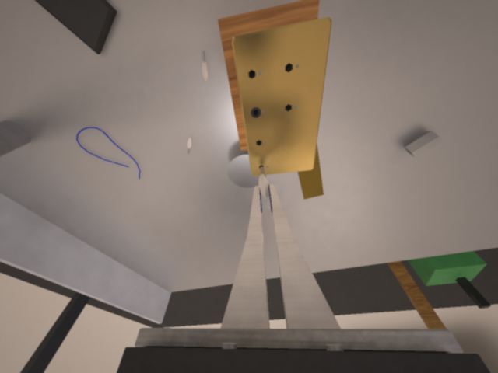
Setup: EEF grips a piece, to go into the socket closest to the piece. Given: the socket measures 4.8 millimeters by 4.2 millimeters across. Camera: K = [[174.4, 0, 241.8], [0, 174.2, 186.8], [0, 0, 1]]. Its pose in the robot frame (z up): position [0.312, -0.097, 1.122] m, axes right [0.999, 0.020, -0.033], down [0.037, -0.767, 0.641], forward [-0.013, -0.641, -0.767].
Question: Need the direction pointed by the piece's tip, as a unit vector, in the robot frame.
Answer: [0.00, 0.00, -1.00]
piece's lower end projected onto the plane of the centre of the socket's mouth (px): [261, 165]
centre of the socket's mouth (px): [261, 167]

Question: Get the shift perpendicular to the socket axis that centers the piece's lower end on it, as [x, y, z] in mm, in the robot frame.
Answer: [-0.1, -2.4, 0.0]

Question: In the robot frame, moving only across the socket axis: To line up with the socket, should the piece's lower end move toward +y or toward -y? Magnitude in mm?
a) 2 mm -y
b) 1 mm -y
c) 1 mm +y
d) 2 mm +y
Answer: a

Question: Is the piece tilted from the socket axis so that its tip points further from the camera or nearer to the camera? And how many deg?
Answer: 0°
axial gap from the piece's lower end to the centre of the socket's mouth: 5 mm

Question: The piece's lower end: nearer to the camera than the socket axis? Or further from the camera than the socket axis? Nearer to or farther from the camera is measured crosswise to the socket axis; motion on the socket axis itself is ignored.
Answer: nearer

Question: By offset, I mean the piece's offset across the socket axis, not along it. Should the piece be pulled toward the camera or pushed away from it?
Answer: pushed

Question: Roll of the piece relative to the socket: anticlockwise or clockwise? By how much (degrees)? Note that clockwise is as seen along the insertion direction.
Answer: Can't tell exactly from this view: probably between 0° and 54° anticlockwise. I'd look again from closer, or from another side.
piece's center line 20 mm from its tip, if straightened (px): [263, 182]
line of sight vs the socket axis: 34°

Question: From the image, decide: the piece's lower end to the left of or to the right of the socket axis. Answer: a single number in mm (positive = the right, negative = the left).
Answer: 1

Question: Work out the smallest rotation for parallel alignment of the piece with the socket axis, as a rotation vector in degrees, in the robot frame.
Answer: [0, 0, 0]

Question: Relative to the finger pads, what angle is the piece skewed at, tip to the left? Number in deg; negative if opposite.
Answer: 0
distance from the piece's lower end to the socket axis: 2 mm
